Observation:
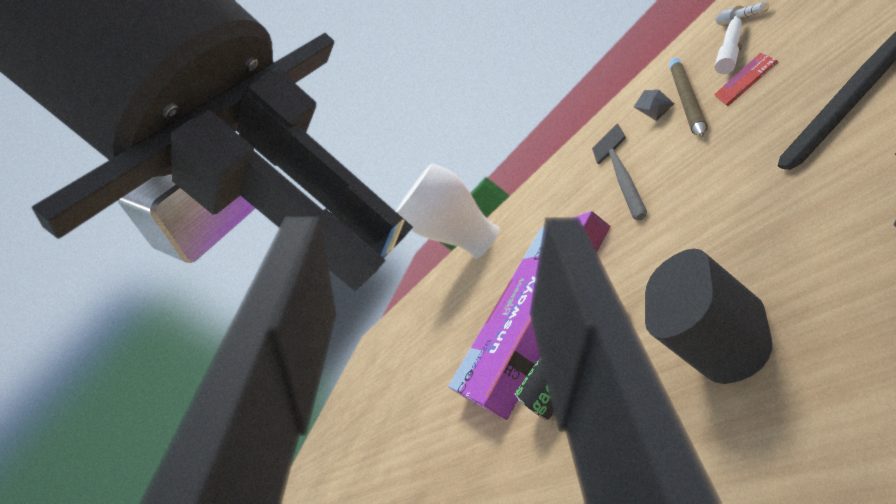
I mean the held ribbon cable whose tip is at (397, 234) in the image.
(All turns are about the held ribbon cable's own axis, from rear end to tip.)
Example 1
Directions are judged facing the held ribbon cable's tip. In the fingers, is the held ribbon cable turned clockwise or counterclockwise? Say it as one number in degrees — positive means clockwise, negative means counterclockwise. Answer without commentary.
-16
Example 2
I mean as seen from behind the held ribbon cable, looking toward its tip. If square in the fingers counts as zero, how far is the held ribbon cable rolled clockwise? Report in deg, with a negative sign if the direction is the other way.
16
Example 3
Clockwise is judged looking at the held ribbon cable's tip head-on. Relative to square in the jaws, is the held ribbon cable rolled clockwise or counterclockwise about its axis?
counterclockwise
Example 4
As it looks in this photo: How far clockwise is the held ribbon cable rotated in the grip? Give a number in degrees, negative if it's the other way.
-16
